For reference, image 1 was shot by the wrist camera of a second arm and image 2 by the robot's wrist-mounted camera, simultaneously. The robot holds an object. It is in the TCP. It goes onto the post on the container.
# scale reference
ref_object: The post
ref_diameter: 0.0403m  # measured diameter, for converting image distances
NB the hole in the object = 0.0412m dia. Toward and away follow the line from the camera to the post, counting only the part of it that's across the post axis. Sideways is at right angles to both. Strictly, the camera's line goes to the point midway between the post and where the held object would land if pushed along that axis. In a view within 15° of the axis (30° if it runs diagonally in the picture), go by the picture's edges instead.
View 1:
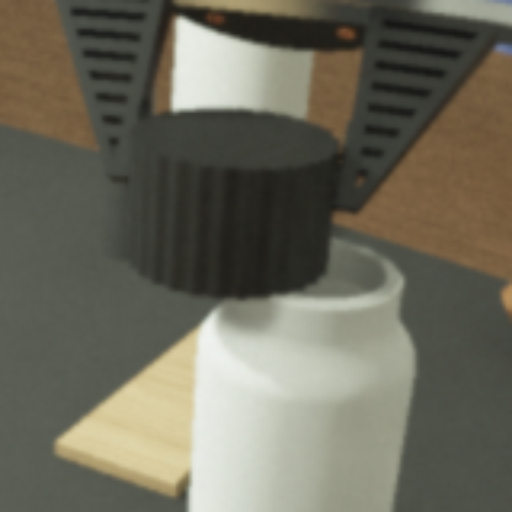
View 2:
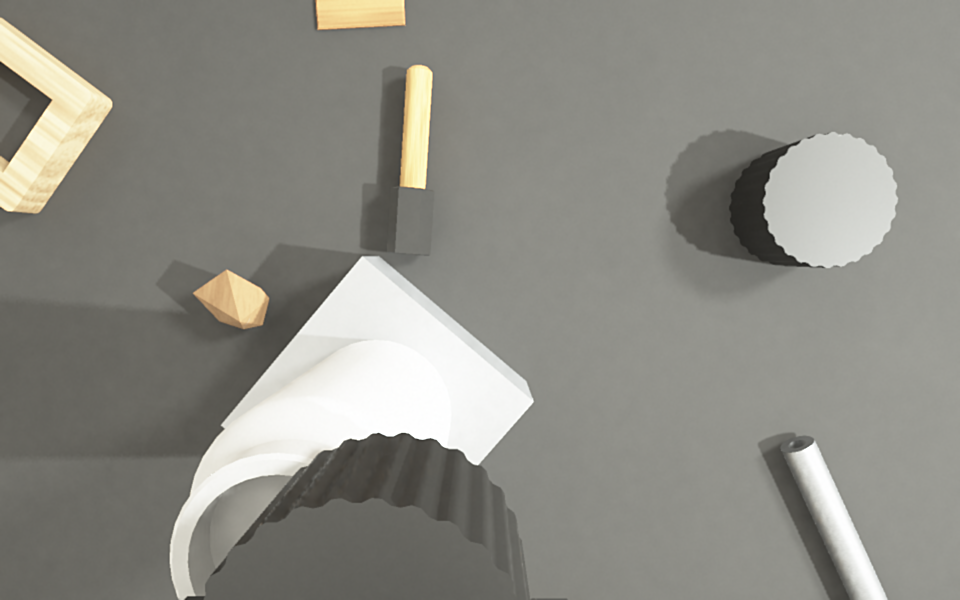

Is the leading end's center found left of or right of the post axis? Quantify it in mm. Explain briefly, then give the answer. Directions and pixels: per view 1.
Leading end at [227, 256], post at [315, 268]
Gap along the axis ≈ 0.2 mm
Pushed straight on, it lands at [227, 257]
Its miss has a component of 89.5 px left
Scale that way ≈ 4.36 px/mm
Offset = 89.5 / 4.36 = 20.5 mm
Final answer: 20.5 mm left
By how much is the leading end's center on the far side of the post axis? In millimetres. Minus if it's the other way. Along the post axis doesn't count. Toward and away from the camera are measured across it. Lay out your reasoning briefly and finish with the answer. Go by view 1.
View 1: leading end at [227, 256], post at [315, 268]
View 2: leading end at [393, 558], post at [279, 563]
Let g be the gap along the axis, d the offset away from view 1's camera, and s the offset to the right in view 1
s ≈ -20.5 mm
In view 1 it looks 0.6 mm out along the axis: 0.92 g + 0.4 d + 0.02 s = 0.6
In view 2 it looks 16.7 mm across the axis (right is positive): 0.66 d - 0.75 s = 16.7
Solving: g = 0.2 mm, d = 2.0 mm
Final answer: 2.0
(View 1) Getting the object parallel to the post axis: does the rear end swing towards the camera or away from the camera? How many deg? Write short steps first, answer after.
If it were straight, the object would be seen about 67° from end-on
It's seen about 67° from end-on
Its rear end leans 67 - 67 = 0°
Final answer: 0 degrees
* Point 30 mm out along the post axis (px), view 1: [329, 143]
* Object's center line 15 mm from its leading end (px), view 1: [231, 195]
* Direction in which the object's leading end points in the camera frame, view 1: [-0.09, 0.85, 0.52]
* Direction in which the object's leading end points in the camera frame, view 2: [0.00, -0.08, 1.00]
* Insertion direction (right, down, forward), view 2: [0.00, -0.08, 1.00]
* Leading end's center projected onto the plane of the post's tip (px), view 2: [393, 558]
